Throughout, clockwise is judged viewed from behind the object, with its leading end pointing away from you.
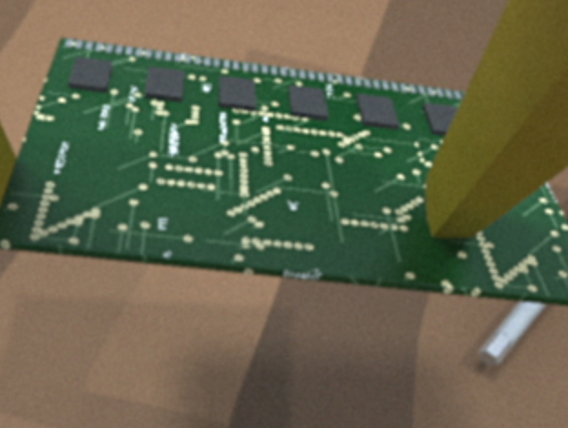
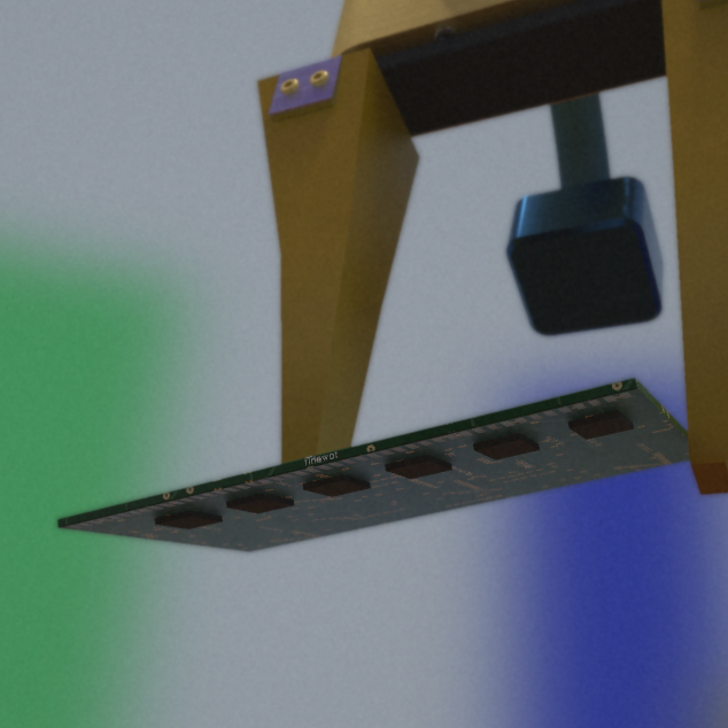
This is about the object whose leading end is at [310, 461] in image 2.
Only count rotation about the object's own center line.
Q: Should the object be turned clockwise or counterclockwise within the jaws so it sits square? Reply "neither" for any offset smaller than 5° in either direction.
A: counterclockwise
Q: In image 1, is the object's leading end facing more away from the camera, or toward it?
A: away
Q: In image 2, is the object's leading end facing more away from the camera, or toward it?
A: toward
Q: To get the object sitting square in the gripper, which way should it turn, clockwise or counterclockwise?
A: counterclockwise
